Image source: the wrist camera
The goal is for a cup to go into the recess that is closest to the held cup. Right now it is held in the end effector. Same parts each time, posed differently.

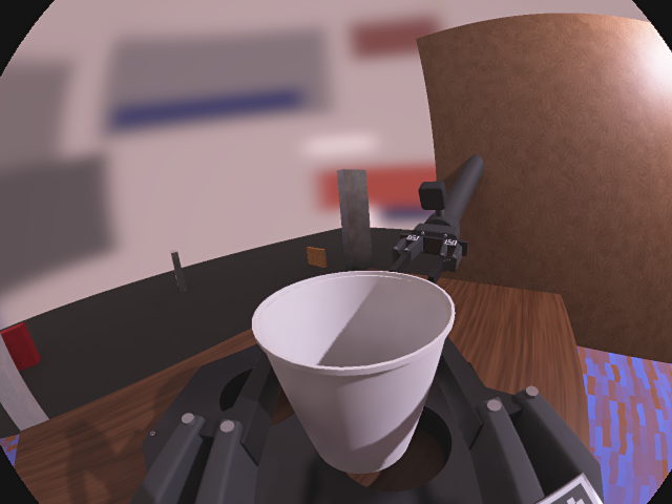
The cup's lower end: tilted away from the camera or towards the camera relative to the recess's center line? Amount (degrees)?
0°

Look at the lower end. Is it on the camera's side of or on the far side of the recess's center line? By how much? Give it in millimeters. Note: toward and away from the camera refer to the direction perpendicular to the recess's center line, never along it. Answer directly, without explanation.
6.0 mm to the far side
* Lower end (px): (362, 433)
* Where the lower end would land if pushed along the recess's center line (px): (362, 433)
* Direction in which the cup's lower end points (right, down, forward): [0.09, 0.96, 0.27]

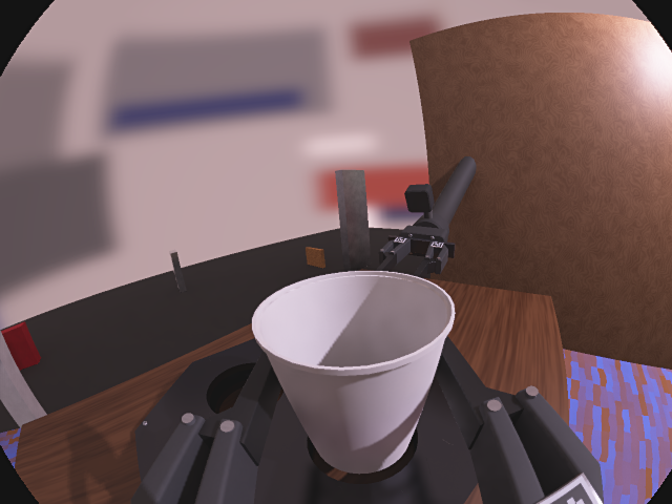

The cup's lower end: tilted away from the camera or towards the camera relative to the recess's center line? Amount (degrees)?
0°

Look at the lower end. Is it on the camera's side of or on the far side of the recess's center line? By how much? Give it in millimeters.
0.0 mm
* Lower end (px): (362, 433)
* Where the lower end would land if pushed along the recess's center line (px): (362, 436)
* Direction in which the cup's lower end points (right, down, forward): [0.09, 0.96, 0.27]

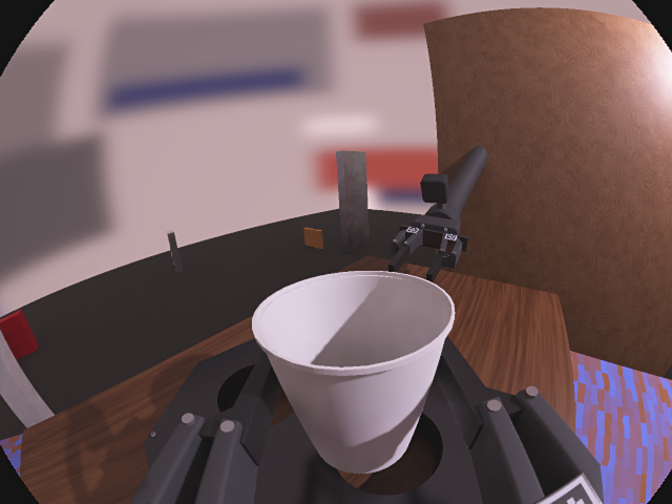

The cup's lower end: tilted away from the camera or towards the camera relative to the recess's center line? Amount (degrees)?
4° towards

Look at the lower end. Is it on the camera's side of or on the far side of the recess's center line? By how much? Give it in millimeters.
4.6 mm to the far side
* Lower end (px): (362, 433)
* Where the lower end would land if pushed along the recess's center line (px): (362, 437)
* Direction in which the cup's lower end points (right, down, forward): [0.09, 0.96, 0.27]

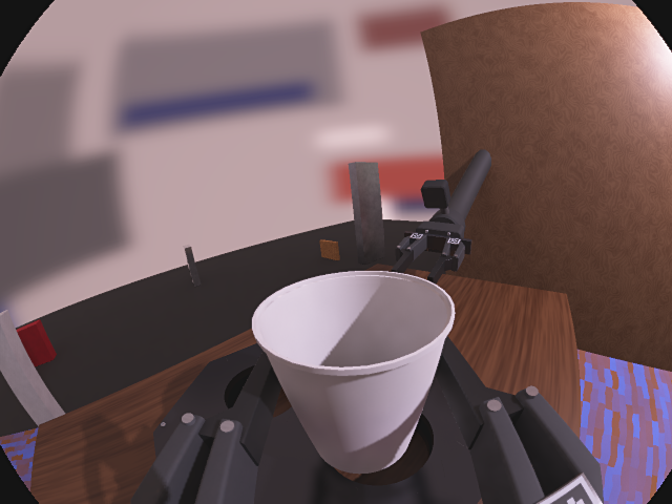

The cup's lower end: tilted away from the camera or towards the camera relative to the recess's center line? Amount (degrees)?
2° towards

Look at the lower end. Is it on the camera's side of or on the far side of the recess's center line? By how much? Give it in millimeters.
0.1 mm to the far side
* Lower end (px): (362, 433)
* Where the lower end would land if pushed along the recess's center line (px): (362, 439)
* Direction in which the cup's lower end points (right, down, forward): [0.09, 0.96, 0.27]

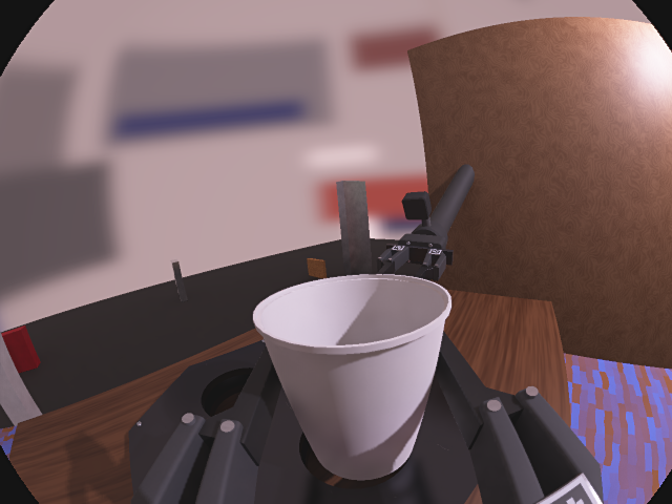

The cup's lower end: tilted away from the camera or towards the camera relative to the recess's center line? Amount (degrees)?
3° towards

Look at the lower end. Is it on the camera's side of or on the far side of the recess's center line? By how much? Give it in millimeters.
2.5 mm to the camera's side
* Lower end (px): (363, 439)
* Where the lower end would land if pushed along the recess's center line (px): (363, 443)
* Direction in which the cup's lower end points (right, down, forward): [0.09, 0.98, 0.17]

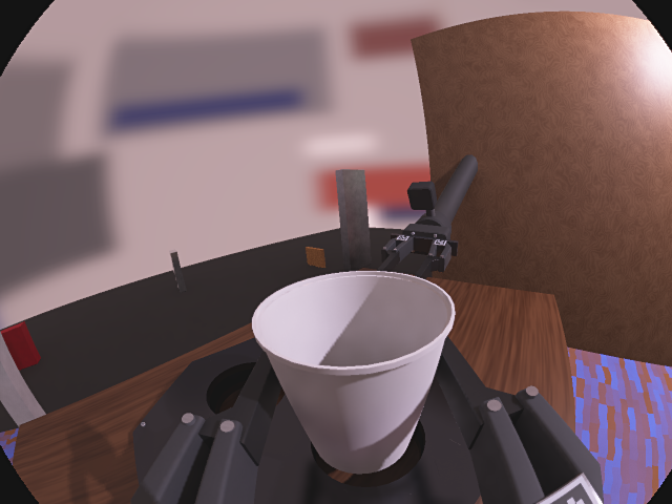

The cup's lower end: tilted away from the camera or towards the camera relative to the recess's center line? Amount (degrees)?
0°

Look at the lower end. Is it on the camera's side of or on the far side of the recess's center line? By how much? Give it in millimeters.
3.2 mm to the far side
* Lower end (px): (361, 433)
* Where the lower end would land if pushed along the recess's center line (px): (361, 433)
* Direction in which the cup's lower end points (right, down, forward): [0.08, 0.96, 0.27]

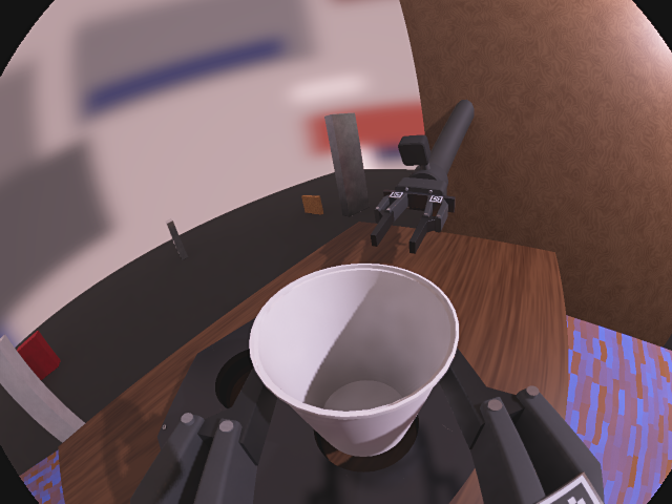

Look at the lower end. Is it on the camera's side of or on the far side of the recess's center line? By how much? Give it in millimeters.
4.3 mm to the far side
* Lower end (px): (364, 415)
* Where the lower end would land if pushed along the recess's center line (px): (364, 416)
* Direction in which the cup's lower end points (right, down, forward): [0.12, 0.87, 0.49]

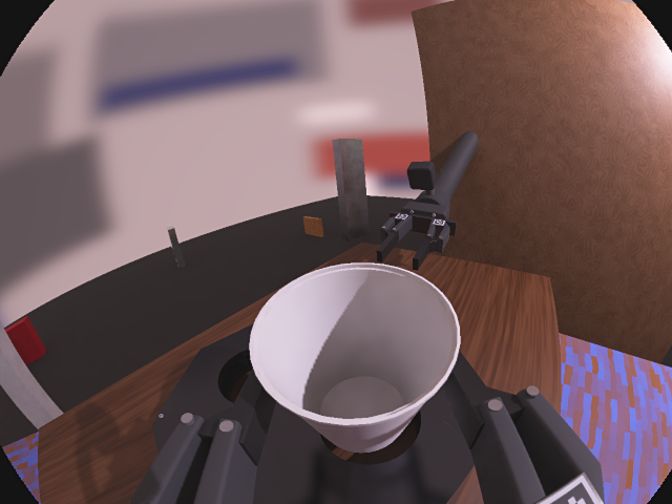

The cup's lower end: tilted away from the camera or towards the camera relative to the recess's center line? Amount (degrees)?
9° away

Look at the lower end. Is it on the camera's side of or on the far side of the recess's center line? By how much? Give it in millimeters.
2.8 mm to the far side
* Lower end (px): (362, 411)
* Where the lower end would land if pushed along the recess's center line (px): (362, 415)
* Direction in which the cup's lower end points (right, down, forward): [0.10, 0.84, 0.53]
